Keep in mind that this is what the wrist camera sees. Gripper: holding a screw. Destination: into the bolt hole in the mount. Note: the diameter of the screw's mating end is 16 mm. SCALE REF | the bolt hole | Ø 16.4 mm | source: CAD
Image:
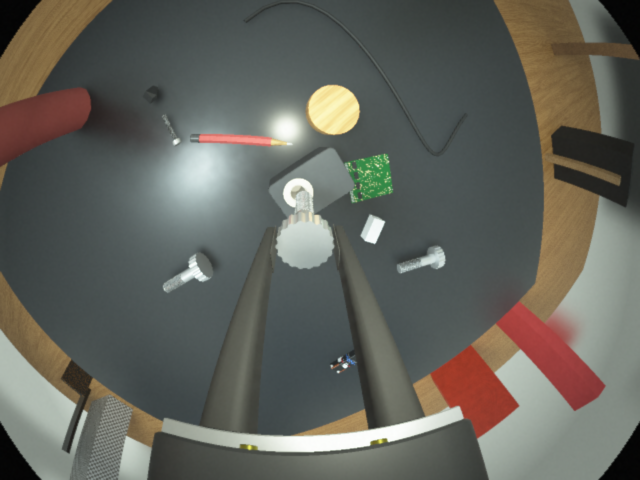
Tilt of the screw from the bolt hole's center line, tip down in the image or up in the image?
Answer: Up
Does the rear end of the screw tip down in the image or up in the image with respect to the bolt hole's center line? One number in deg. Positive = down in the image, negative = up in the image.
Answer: 9
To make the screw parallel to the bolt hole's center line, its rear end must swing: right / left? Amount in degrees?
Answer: 7° right
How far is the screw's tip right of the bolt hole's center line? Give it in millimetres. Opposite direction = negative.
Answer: 3
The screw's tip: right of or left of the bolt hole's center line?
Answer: Right
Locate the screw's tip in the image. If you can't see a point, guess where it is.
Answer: (303, 197)
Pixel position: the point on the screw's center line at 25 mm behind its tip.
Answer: (304, 209)
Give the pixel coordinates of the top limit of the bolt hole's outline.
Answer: (298, 185)
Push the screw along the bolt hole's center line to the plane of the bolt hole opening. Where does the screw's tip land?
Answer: (301, 193)
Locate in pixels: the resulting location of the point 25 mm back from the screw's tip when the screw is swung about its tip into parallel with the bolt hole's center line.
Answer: (307, 204)
